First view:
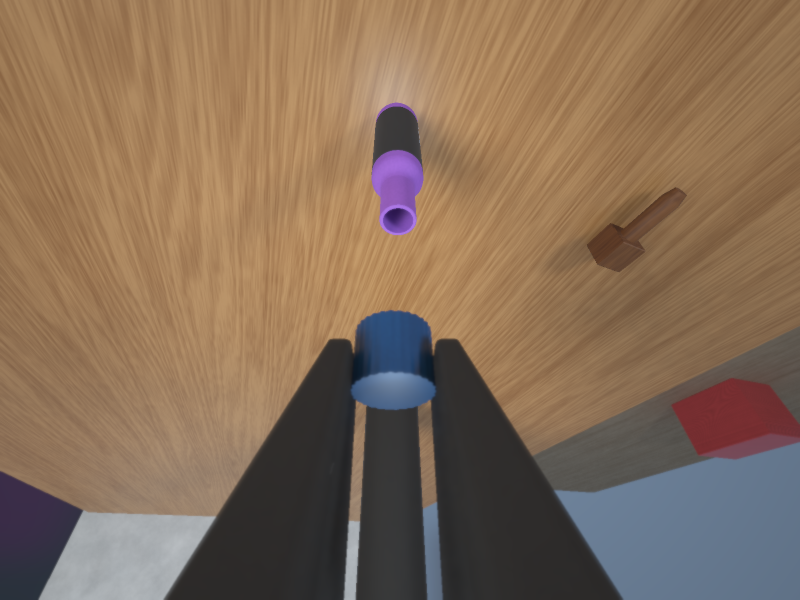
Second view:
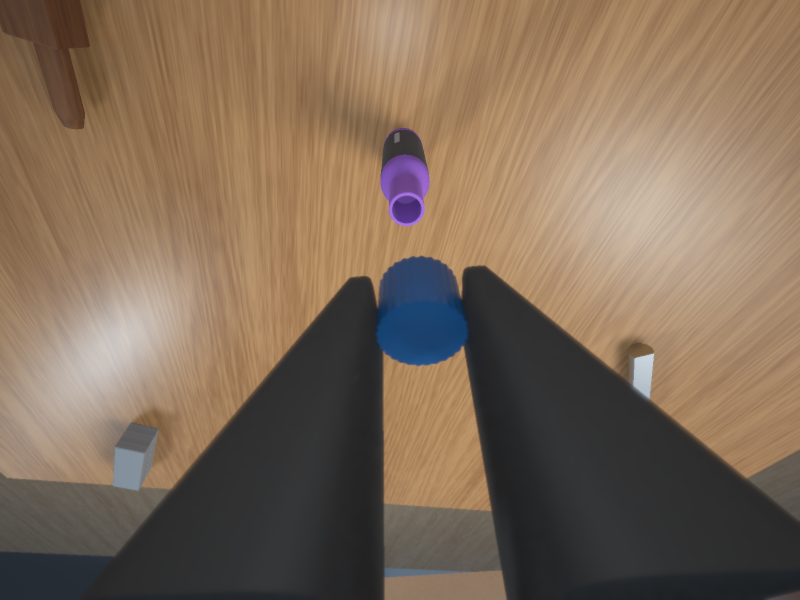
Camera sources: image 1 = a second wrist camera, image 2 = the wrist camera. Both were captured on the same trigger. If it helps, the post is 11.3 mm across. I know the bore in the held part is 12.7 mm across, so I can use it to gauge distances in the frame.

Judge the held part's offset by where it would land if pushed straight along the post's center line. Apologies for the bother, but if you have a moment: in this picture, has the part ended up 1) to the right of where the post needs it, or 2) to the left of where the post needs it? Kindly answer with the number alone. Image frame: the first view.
2
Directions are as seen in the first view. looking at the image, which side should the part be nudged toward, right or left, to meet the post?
right
